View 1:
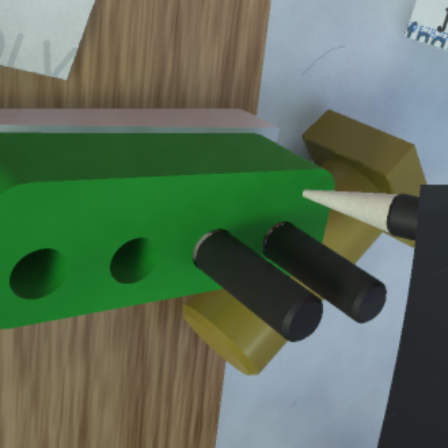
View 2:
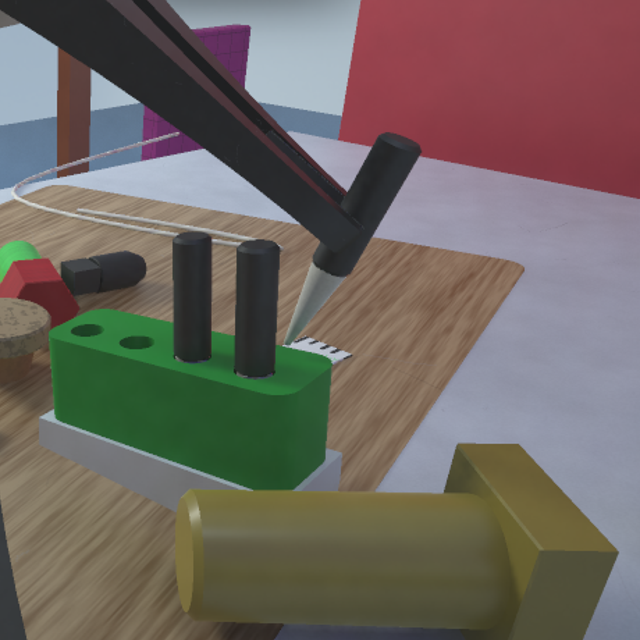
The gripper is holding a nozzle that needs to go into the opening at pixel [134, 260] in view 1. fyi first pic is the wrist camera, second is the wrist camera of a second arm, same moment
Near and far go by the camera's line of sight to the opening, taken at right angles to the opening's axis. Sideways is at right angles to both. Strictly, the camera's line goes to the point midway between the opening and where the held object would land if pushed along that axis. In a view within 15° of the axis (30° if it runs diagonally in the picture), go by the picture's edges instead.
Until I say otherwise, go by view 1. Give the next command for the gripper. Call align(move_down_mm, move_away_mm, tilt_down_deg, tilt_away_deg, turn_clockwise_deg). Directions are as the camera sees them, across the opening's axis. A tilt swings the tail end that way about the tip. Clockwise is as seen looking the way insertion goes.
align(34.2, -25.5, 18, -15, 0)
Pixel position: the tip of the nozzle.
(304,193)
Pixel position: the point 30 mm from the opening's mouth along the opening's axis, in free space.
(209,327)
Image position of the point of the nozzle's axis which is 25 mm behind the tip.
(396,214)
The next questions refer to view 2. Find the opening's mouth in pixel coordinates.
(137,342)
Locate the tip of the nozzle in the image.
(286,343)
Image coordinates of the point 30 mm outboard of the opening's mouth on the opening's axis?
(134,246)
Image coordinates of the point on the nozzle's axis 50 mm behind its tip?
(380,177)
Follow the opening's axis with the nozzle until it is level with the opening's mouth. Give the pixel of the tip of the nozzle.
(286,354)
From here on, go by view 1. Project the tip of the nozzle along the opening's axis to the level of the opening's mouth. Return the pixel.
(296,188)
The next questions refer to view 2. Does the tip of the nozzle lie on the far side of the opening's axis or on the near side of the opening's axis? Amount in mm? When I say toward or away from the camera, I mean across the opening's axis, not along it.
near side, 8.8 mm
